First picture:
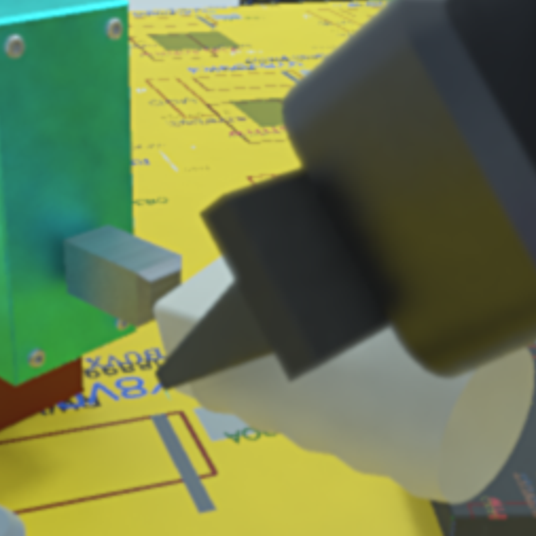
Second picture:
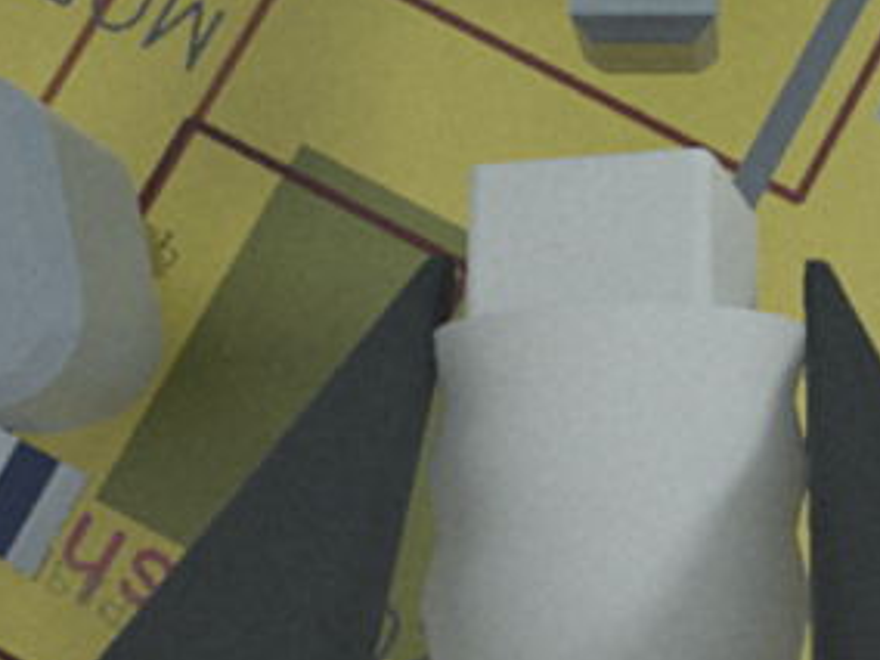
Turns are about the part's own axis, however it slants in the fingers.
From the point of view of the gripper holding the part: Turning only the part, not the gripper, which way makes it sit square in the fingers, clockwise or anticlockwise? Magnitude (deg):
clockwise, 12°

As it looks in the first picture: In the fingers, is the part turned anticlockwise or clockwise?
anticlockwise

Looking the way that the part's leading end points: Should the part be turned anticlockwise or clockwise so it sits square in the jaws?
clockwise
